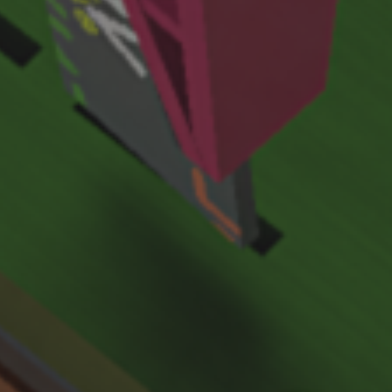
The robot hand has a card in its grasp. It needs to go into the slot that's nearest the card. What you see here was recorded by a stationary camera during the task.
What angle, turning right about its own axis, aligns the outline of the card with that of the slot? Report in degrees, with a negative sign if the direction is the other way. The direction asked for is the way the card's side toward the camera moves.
4

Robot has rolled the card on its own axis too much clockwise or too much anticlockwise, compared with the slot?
clockwise

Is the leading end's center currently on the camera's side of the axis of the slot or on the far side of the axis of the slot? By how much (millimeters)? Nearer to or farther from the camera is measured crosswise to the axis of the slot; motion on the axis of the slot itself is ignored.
3.8 mm to the camera's side

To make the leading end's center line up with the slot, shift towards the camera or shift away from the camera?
away

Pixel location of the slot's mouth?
(177, 170)

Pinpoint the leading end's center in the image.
(161, 162)

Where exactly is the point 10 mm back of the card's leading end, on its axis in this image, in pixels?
(151, 103)

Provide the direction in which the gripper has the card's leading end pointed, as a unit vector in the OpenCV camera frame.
[-0.05, 0.40, 0.91]

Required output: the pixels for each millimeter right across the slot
10.6

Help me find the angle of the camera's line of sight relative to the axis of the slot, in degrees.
31

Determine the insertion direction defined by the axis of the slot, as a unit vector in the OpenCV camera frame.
[-0.01, 0.38, 0.93]
